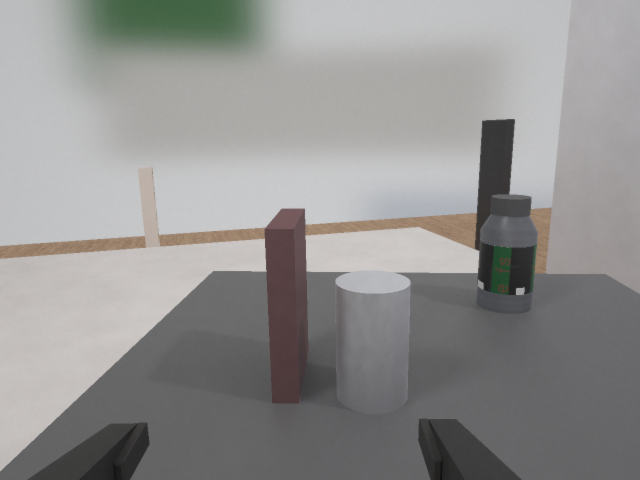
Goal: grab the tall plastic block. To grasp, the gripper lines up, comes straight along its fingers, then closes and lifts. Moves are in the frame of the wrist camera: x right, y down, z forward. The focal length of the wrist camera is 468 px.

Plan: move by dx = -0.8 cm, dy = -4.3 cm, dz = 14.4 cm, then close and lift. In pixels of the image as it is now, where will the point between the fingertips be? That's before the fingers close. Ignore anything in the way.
(289, 243)

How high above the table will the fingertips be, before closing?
7.6 cm

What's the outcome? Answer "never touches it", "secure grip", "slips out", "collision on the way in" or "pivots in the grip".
secure grip

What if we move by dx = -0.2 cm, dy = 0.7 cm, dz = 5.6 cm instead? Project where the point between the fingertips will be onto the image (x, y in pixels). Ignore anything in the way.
(291, 386)
